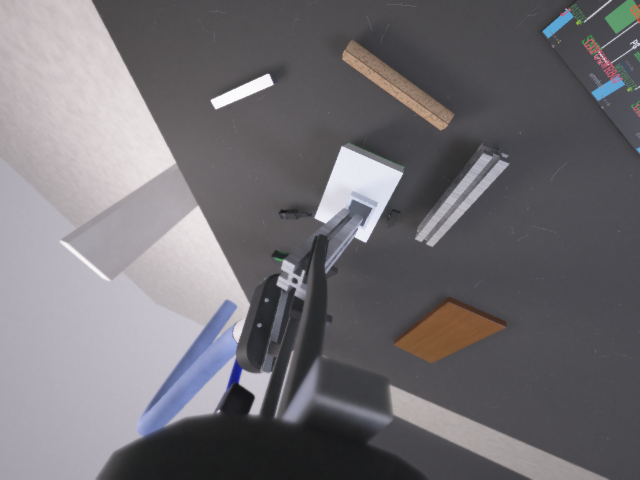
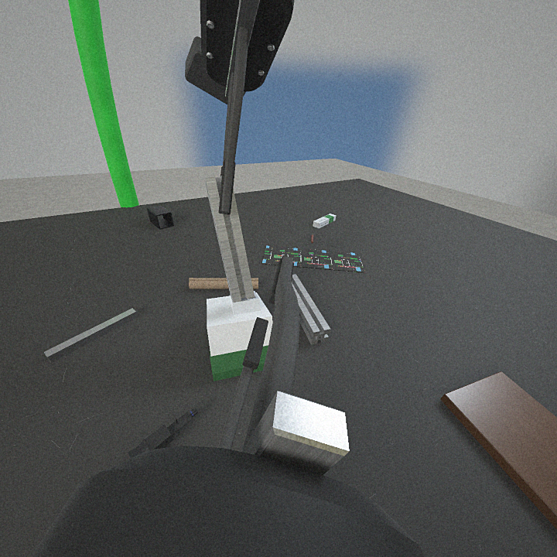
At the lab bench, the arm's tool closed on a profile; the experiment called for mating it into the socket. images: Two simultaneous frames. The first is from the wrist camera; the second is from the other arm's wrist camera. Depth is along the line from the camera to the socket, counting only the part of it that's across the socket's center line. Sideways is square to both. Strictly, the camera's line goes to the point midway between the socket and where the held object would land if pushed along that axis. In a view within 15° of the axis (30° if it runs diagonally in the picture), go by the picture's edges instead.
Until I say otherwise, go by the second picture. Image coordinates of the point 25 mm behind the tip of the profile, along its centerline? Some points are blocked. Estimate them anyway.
x=237, y=271

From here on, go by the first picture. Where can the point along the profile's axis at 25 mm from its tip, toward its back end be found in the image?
x=341, y=230

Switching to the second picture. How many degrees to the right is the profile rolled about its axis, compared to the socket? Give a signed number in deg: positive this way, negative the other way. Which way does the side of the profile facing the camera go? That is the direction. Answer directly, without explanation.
+3

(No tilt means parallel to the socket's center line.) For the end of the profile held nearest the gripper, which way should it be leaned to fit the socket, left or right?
right

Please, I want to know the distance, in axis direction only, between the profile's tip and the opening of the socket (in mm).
3

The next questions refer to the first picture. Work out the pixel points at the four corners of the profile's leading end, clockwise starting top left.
x=343, y=207, x=363, y=216, x=355, y=235, x=336, y=226

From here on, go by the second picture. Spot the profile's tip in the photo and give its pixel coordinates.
x=242, y=296

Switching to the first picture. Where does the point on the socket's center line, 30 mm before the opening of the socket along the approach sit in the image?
x=351, y=225

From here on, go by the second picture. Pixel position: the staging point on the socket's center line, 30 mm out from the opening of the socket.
x=241, y=267

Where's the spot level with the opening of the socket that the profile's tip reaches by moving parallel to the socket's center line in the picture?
x=242, y=299

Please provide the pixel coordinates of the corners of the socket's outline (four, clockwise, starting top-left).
x=232, y=294, x=252, y=291, x=256, y=297, x=235, y=300

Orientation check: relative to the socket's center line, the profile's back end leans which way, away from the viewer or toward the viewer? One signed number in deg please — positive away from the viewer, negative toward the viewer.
-1

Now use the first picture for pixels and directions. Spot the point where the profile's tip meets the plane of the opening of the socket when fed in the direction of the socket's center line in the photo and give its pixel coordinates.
x=350, y=220

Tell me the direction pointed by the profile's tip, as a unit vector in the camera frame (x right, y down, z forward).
[0.39, -0.38, 0.84]

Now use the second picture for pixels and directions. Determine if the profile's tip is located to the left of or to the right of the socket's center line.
left

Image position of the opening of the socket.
x=244, y=296

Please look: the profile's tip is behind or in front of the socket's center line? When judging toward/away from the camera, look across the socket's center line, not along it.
in front

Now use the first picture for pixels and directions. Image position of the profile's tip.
x=349, y=221

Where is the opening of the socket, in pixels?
x=357, y=213
